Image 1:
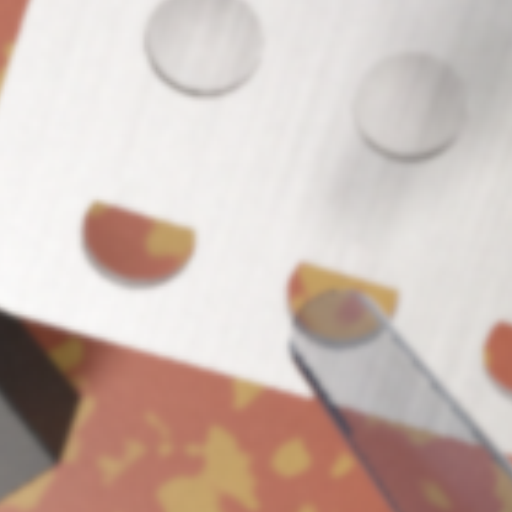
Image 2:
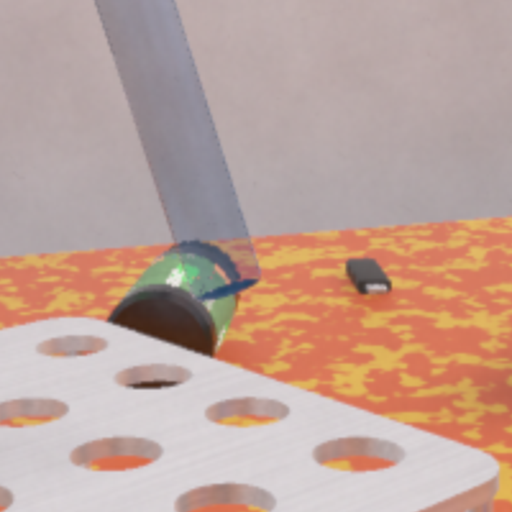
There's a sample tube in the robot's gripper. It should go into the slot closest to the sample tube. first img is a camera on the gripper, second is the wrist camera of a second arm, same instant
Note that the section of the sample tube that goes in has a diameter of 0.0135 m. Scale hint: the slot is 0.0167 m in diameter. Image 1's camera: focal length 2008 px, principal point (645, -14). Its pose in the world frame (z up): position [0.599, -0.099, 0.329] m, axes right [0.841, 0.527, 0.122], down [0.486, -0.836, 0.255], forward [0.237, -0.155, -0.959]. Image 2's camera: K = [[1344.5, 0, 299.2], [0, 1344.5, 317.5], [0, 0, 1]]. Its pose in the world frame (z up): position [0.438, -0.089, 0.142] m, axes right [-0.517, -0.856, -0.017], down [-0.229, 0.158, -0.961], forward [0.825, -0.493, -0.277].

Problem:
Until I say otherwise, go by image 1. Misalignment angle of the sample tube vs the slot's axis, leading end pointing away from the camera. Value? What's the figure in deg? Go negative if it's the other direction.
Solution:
+6

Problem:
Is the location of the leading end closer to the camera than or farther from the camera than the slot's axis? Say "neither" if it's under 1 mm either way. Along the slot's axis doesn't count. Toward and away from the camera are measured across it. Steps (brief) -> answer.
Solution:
Image 1: leading end at (335, 335), slot at (342, 297)
Image 2: leading end at (228, 289), slot at (247, 411)
Let g be the gap along the axis, d the offset away from image 1's camera, and s the offset to the right in image 1
s ≈ -0.6 mm
In image 1 it looks 5.1 mm out along the axis: 0.4 g + 0.92 d = 5.1
In image 2 it looks 22.5 mm out along the axis: 0.94 g + 0.28 d + 0.2 s = 22.5
Solving: g = 25.7 mm, d = -5.7 mm
=> Closer

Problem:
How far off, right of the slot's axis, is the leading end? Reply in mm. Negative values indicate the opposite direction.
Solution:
-0.6

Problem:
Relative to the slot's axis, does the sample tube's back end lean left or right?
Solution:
Right
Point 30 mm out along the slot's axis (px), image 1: (337, 389)
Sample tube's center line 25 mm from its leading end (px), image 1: (385, 401)
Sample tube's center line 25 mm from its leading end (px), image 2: (186, 159)
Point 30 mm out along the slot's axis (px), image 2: (242, 260)
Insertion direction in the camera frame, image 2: [0.02, 0.96, 0.28]
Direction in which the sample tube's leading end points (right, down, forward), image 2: [0.29, 0.93, 0.21]
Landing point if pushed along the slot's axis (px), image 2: (232, 421)
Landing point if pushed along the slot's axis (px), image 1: (340, 260)

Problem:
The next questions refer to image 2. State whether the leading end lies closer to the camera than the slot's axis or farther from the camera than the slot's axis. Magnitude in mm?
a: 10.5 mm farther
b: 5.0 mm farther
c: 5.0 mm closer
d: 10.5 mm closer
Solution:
c

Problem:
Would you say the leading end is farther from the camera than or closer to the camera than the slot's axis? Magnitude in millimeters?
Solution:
5.0 mm closer
